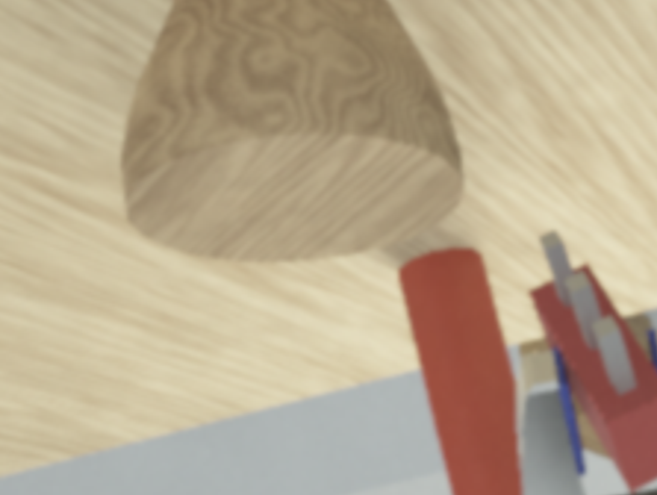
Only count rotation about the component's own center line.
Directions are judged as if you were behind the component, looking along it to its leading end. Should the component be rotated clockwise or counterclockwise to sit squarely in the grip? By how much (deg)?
Counterclockwise, 17°
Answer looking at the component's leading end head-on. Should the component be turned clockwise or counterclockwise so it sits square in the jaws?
Clockwise
